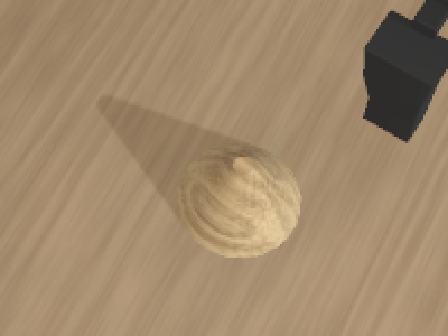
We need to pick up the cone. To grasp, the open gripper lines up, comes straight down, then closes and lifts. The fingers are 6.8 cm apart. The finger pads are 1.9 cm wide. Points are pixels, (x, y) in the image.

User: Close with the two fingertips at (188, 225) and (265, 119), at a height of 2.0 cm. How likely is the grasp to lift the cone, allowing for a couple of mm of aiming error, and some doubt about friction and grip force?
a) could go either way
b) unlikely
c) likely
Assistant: a
